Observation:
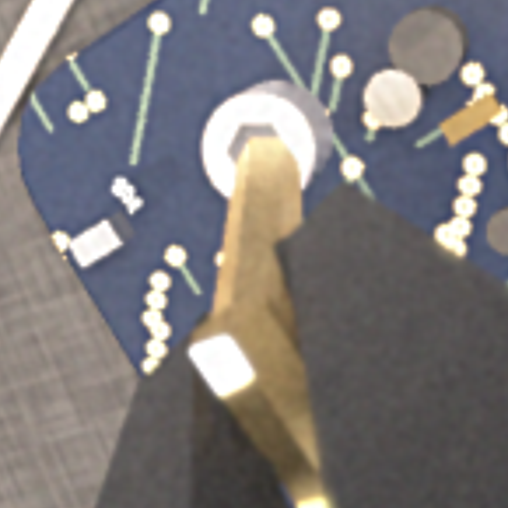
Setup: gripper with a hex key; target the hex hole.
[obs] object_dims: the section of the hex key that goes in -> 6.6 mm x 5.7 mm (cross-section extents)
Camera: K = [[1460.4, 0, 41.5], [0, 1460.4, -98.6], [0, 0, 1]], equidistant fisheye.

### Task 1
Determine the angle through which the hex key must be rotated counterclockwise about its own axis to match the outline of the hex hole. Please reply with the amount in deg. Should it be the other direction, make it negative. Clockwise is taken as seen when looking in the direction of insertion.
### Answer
1
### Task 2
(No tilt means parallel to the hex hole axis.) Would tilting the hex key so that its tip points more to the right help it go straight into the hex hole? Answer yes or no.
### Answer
yes
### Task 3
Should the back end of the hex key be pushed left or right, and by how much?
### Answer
Left, 15°
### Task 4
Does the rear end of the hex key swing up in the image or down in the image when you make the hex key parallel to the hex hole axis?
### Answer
Up
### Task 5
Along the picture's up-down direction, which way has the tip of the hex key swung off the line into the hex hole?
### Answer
Upward
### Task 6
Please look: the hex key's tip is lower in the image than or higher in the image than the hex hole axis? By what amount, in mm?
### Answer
Lower, 0.3 mm
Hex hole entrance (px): (257, 151)
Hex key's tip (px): (267, 165)
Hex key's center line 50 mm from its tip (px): (256, 339)
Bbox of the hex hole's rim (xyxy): [226, 121, 288, 180]
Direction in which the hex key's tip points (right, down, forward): [0.16, -0.06, 0.98]
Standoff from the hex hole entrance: 4.9 mm
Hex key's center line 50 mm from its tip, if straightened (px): (78, 307)
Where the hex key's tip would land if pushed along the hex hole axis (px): (280, 155)
